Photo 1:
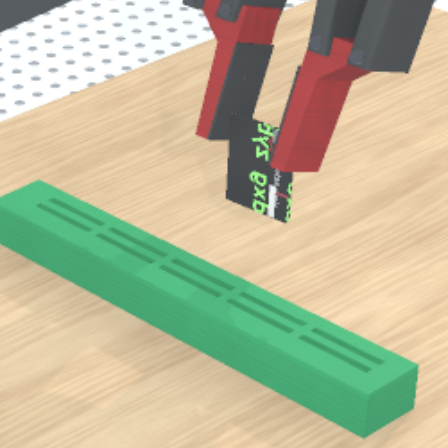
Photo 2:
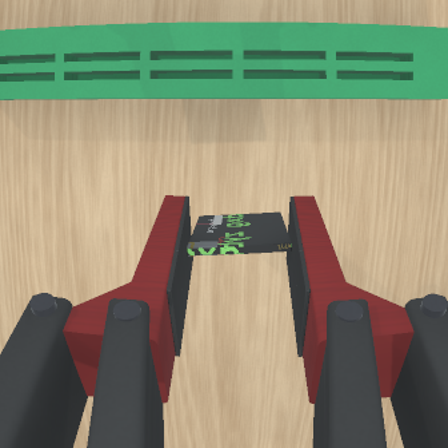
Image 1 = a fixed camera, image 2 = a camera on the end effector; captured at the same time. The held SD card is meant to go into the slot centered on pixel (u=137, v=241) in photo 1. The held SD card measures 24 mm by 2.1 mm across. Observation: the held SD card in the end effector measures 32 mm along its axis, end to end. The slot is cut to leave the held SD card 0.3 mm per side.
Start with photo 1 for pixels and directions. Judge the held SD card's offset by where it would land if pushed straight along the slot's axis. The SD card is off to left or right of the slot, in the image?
Right
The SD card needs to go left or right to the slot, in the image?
Left
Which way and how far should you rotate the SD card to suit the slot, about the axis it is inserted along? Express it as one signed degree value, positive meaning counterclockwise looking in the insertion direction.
-3°
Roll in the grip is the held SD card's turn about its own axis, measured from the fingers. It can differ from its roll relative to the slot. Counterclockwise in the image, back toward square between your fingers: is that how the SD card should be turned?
No
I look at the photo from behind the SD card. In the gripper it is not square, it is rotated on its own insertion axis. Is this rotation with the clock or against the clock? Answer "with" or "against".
against
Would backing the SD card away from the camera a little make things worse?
Yes
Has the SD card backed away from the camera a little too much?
Yes
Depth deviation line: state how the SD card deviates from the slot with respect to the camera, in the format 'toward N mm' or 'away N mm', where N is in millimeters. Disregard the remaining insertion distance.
away 23 mm
